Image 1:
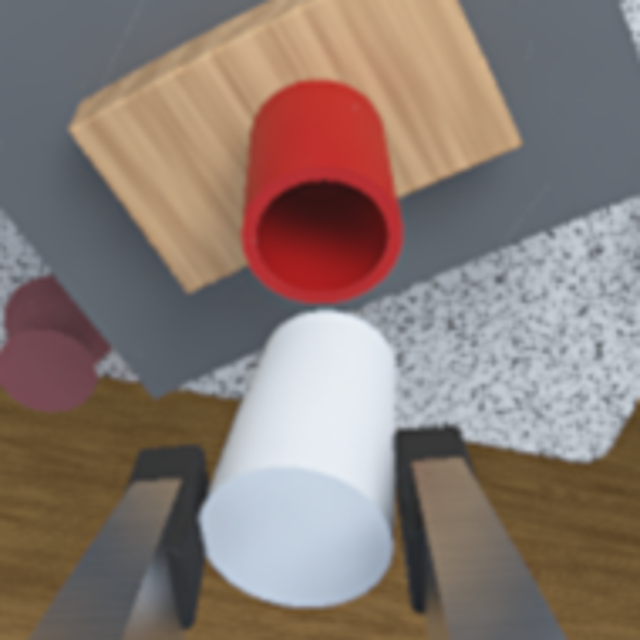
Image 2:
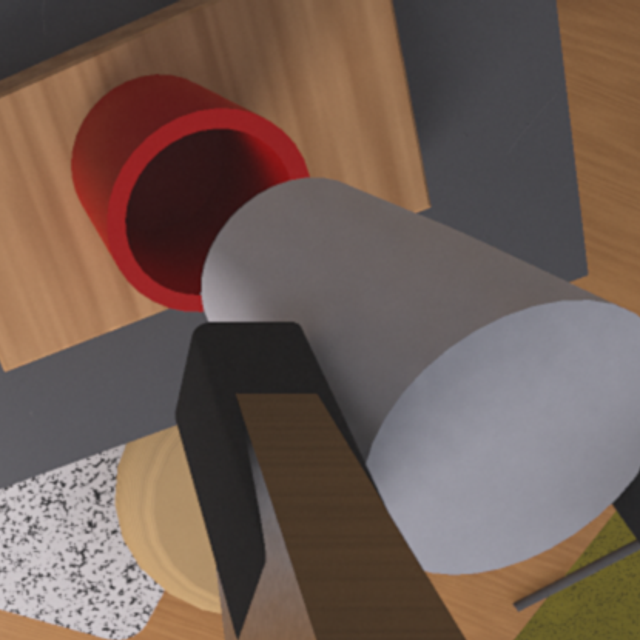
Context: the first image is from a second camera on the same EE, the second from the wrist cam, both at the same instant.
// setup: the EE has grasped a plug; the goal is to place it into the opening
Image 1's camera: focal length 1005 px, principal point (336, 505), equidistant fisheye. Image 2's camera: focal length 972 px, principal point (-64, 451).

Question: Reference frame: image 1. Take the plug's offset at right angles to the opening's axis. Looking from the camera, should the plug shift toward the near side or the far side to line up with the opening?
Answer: Near side

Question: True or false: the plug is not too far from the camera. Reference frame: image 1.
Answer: False

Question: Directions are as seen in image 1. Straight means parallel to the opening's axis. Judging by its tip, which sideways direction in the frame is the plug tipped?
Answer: Right

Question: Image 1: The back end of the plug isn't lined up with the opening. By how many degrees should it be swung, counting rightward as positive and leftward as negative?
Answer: +8°

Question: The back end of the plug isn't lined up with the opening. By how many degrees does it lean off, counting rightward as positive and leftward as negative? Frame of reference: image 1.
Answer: -8°

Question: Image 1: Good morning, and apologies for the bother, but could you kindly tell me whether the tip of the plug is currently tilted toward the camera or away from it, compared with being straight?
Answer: Away
